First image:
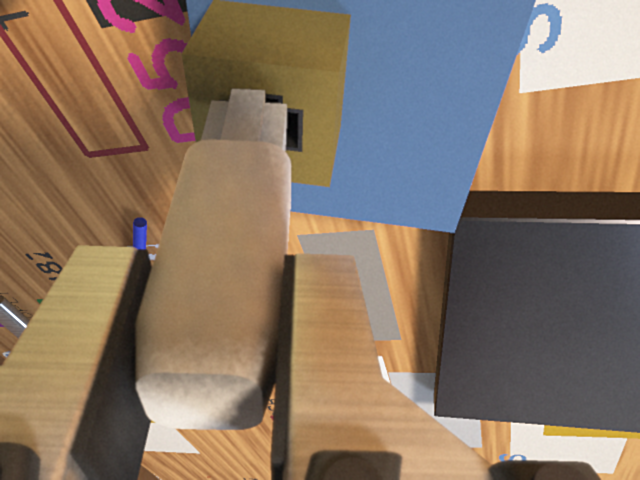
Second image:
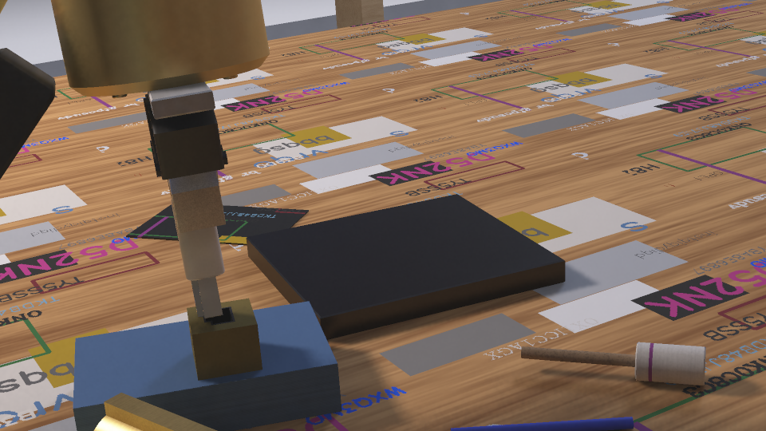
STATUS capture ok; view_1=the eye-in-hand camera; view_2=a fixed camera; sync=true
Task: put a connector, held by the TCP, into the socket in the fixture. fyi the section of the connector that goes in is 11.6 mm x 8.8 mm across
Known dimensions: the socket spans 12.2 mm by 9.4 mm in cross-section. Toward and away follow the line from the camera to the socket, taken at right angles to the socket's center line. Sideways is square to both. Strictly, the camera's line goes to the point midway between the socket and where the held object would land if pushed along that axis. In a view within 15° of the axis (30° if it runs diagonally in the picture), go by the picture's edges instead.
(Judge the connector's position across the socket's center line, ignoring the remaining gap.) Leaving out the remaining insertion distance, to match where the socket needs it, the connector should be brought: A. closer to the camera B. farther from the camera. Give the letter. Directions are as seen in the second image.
B

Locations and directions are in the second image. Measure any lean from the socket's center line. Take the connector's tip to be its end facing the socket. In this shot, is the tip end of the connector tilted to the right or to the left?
It's tilted to the right.

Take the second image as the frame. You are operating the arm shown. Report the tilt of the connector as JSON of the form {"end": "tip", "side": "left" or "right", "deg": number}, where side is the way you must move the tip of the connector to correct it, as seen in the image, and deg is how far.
{"end": "tip", "side": "left", "deg": 3}

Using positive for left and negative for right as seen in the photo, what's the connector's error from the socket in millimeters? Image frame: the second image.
+3.0 mm

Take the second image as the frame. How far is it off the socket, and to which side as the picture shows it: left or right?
3.0 mm to the left

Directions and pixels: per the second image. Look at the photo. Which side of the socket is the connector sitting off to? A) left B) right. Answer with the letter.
A

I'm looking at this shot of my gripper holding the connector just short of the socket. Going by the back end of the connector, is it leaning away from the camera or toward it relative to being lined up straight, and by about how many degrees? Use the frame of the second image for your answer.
Away from the camera, 7°
